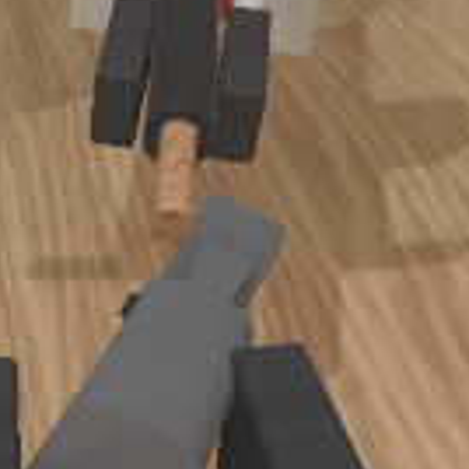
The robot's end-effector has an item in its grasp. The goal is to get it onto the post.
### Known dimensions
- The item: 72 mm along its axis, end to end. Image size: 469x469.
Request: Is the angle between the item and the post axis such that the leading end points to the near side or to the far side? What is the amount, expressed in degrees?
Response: Far side, 29 deg
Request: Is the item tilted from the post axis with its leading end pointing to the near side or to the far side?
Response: Far side
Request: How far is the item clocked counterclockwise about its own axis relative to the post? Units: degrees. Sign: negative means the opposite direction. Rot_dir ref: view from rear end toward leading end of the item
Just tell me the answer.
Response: -18
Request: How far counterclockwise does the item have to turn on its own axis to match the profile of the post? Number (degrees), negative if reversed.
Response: 18
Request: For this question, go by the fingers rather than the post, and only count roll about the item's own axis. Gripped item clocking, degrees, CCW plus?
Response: -26°
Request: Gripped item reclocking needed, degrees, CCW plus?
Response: +26°
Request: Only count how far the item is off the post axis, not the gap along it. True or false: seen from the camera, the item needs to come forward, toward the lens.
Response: False
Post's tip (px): [170, 228]
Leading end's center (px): [225, 248]
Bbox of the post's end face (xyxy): [150, 209, 191, 245]
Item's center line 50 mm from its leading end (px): [152, 396]
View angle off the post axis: 48 deg
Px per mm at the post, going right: 6.3
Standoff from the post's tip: 8 mm
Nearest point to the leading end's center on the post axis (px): [167, 263]
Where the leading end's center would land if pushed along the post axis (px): [227, 212]
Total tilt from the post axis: 30 deg
